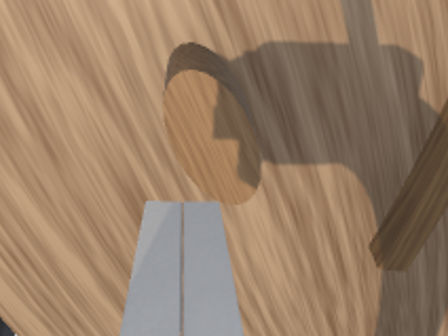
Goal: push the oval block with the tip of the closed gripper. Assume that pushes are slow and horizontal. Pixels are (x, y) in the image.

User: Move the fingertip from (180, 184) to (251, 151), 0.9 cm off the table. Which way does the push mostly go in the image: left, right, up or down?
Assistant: right

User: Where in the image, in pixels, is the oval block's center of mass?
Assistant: (212, 124)

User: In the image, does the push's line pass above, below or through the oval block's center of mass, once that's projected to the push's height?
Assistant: Below it

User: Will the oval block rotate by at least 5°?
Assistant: Yes.
